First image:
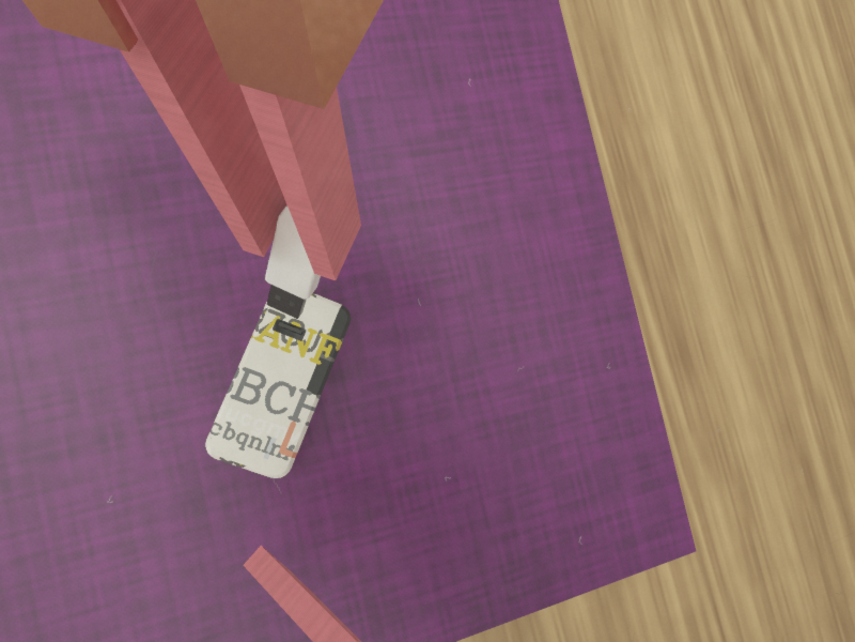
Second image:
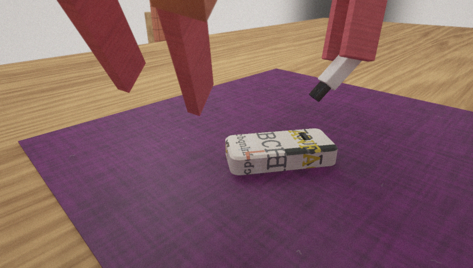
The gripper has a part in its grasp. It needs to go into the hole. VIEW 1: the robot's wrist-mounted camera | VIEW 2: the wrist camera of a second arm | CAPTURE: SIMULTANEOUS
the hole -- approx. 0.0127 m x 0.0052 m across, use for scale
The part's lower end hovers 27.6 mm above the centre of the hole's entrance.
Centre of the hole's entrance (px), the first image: (289,329)
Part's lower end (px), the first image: (284,308)
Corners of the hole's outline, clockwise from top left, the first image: (276,318), (306,329), (301,341), (271,329)
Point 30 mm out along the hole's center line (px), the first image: (285,323)
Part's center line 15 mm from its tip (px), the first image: (293,277)
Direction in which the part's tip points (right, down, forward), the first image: [-0.36, 0.69, 0.63]
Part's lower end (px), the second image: (313,98)
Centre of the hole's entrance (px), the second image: (304,136)
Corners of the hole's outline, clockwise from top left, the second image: (297,132), (304,132), (311,139), (304,140)
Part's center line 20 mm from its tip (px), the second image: (334,75)
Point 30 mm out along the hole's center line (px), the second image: (308,96)
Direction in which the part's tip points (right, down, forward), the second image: [-0.64, 0.74, 0.21]
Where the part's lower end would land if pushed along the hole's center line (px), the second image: (309,134)
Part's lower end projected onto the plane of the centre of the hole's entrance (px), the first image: (288,316)
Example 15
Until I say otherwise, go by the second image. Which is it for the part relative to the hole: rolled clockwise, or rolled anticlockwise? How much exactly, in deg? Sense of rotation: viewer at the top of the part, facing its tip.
6° clockwise
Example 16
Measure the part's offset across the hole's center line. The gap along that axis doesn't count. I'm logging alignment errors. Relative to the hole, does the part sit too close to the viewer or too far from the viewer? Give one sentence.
It sits too far from the viewer.
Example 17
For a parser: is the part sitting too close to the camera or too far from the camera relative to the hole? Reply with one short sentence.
It is too far from the camera.
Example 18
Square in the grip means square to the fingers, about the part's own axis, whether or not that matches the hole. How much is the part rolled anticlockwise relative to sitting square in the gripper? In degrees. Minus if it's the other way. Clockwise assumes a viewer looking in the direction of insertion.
3
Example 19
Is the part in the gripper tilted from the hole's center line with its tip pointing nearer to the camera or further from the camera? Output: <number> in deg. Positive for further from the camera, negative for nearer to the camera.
-22
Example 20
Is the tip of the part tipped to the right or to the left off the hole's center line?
Left
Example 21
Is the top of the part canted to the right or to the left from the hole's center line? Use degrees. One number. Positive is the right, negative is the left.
36
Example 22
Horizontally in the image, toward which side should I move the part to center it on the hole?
The left.
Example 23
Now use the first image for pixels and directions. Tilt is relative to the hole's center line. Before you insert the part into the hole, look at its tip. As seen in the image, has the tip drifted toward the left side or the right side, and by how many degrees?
The left side, 12 degrees
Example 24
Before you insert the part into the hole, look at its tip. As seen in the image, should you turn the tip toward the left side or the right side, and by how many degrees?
The right side, 12 degrees
